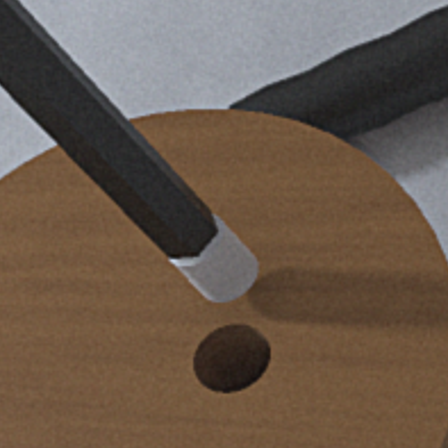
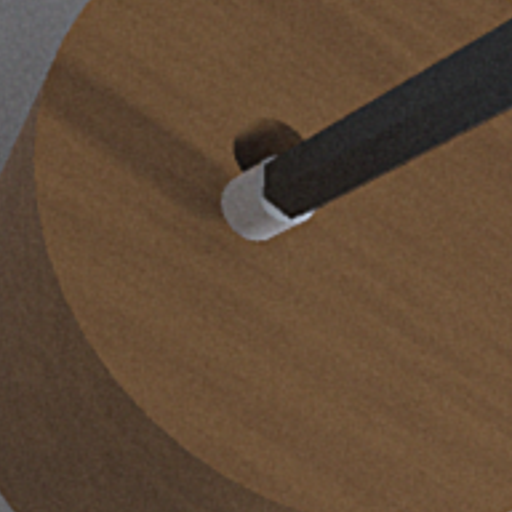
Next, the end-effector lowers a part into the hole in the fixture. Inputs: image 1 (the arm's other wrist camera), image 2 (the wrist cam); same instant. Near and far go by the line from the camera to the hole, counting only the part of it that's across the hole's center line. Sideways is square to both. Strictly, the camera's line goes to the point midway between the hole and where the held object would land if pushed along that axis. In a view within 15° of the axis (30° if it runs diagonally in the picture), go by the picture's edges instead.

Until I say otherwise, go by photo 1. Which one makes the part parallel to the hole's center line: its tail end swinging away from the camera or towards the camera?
Towards
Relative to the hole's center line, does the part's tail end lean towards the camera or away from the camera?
Away
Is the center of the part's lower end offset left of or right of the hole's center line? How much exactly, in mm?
5.5 mm right
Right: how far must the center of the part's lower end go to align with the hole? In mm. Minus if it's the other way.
-5.5
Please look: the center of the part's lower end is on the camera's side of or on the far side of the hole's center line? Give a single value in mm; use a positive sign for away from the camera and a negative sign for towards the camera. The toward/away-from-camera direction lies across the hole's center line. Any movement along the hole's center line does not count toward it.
7.9
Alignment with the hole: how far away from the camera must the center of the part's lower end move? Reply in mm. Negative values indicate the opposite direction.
-7.9
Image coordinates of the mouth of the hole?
(231, 358)
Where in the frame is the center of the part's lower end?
(233, 280)
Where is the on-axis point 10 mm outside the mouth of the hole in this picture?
(203, 318)
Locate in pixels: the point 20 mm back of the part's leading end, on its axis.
(148, 190)
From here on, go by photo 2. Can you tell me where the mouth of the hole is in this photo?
(273, 155)
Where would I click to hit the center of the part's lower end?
(249, 210)
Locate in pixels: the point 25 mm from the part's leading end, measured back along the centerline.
(356, 150)
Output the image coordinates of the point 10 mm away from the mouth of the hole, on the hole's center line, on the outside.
(301, 119)
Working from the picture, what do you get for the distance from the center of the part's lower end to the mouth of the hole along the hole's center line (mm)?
2.5
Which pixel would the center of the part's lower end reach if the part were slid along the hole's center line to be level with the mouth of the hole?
(242, 218)
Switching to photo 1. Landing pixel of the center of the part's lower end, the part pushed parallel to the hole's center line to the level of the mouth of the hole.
(239, 290)
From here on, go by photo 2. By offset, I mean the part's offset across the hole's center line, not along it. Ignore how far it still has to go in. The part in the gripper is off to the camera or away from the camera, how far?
To the camera, 9.4 mm.
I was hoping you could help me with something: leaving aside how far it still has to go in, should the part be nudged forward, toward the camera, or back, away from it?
back
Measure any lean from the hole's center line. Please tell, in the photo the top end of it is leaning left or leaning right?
right
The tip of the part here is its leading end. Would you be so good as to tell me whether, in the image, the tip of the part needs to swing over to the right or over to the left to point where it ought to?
It needs to swing 10.6° over to the right.
